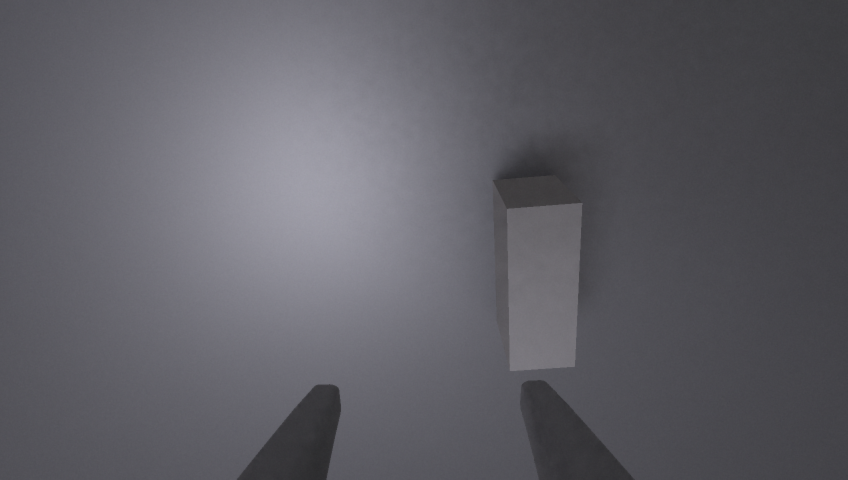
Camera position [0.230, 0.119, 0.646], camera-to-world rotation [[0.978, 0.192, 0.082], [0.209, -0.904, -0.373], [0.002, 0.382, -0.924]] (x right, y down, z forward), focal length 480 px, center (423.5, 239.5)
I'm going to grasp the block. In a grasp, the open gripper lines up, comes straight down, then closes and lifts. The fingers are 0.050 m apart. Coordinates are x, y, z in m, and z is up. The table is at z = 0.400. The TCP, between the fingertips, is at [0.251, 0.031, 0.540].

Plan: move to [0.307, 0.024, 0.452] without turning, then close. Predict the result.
The fingers miss it, and close on air.
